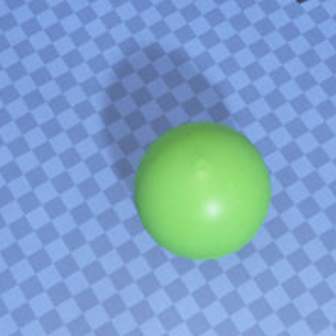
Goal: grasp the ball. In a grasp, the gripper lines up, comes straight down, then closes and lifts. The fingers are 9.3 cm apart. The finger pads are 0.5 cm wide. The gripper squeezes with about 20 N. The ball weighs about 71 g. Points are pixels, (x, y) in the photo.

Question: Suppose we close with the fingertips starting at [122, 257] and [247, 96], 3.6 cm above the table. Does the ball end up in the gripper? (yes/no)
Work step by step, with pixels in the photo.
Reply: Way in: clear.
The fingers overlap it by 2.4 cm from their tips.
Width at the pads: 5.7 cm
Once gripped, the pads press on it about 15° from head-on.
Weight: about 71 g
Center of mass: [202, 190], 0.9 cm horizontally from the middle of where it's gripped
The pads can hold that.
Answer: yes
